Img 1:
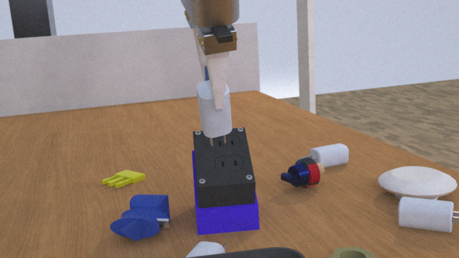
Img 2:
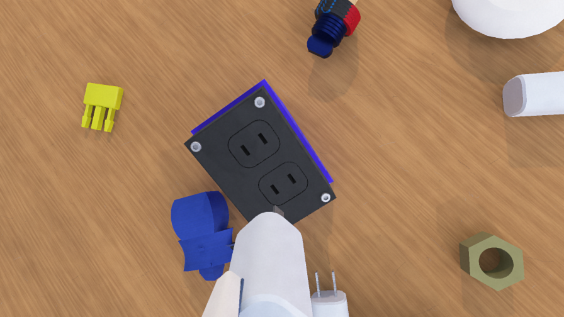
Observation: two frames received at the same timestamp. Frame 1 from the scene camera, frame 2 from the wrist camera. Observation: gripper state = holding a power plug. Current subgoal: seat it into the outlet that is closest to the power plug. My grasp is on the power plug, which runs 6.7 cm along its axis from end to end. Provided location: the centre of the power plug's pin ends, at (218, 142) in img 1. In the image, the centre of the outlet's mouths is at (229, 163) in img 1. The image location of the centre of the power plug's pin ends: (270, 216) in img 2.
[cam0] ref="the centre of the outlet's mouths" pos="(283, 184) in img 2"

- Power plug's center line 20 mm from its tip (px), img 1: (216, 127)
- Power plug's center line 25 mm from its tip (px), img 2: (268, 247)
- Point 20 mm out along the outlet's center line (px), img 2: (284, 198)
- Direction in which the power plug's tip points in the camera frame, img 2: [-0.02, -0.35, 0.94]
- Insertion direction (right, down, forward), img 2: [-0.04, -0.30, 0.95]
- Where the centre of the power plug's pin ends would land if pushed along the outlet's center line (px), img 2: (269, 193)
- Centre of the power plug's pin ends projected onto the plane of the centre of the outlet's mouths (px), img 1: (218, 164)
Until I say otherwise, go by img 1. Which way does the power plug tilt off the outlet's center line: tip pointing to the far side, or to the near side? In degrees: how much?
2° to the far side
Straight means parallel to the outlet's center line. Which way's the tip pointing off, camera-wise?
Away from the camera.
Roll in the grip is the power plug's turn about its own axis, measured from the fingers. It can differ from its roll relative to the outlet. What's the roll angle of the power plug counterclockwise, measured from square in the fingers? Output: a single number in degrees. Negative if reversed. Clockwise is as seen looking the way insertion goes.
0
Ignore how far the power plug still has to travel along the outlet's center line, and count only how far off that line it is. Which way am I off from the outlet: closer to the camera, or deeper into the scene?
Closer to the camera.
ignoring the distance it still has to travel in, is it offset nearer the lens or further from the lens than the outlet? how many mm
nearer the lens, 1.2 mm
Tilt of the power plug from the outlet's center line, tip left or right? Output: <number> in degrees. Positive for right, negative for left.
+3
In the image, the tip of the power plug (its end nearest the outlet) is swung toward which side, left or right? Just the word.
right
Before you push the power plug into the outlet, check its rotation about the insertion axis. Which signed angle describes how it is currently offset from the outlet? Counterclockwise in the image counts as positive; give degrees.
+11°
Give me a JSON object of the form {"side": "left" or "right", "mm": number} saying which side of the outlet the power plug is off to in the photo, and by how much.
{"side": "left", "mm": 10.3}
